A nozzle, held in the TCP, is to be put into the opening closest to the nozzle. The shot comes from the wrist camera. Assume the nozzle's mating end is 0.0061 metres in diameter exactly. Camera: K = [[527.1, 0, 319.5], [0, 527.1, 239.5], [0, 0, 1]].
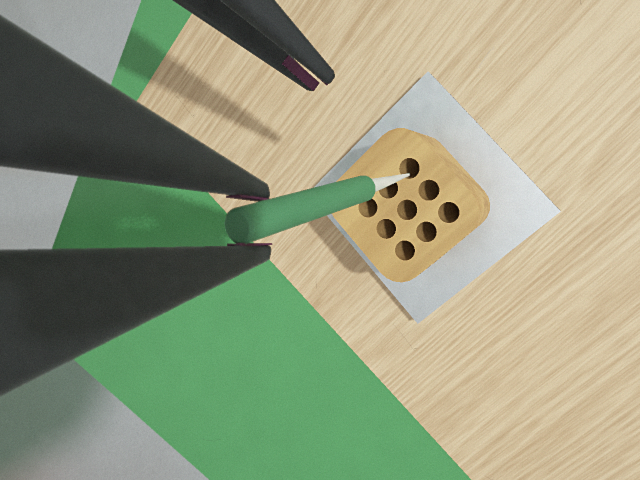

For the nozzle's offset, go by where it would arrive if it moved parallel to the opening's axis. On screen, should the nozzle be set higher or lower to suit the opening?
higher
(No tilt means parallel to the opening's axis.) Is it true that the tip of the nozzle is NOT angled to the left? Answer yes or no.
yes
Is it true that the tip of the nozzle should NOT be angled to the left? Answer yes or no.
no
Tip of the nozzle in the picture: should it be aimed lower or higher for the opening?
lower
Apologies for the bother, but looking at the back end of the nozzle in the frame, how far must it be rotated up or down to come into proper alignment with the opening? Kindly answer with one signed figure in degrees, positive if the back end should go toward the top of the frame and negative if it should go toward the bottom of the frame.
+6°
